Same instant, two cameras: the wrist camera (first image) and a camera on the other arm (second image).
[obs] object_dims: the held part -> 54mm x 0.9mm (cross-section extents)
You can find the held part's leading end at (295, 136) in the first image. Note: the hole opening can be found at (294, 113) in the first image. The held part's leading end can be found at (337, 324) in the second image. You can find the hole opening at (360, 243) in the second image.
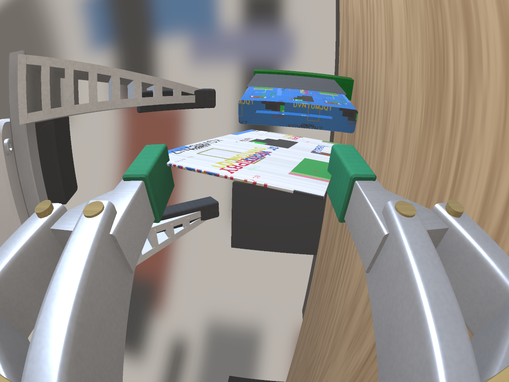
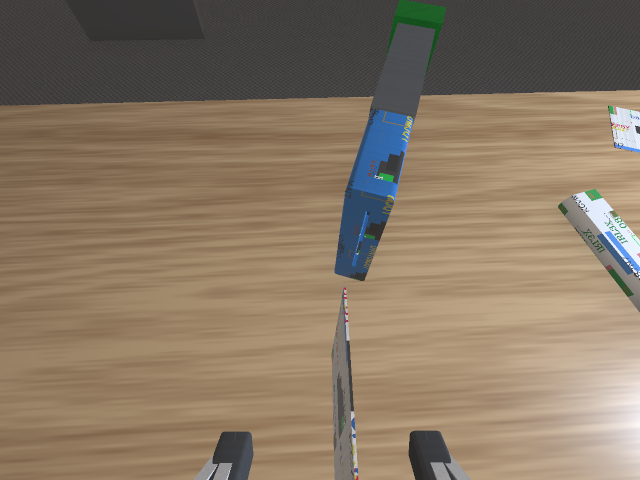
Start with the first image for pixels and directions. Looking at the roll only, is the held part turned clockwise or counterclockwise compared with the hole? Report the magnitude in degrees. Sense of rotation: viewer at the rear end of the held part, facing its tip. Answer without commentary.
0°
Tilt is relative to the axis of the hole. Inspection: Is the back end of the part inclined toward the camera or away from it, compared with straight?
The back end is inclined 18° toward the camera.
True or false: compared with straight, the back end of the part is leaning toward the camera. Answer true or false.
true
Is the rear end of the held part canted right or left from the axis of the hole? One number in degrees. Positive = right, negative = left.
-14
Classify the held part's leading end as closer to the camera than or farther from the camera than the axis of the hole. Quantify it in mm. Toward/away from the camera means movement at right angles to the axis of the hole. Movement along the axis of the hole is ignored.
Farther, 0.1 mm
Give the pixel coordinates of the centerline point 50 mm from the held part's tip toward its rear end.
(265, 150)
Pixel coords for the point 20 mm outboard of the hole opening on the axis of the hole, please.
(294, 123)
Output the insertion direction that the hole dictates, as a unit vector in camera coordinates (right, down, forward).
[0.12, -0.59, 0.80]
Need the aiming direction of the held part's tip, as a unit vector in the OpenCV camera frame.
[0.38, -0.31, 0.87]
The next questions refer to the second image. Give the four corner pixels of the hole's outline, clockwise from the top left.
(366, 212), (370, 213), (355, 266), (352, 265)
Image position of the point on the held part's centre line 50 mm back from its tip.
(343, 471)
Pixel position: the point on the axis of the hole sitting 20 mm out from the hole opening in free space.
(349, 281)
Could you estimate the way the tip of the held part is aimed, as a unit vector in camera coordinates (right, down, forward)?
[0.00, -0.73, 0.69]
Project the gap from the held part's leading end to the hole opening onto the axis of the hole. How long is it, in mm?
39.8 mm
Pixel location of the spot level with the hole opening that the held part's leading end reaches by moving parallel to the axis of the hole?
(359, 243)
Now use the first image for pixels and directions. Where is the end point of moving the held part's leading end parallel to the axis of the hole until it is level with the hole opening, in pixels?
(294, 114)
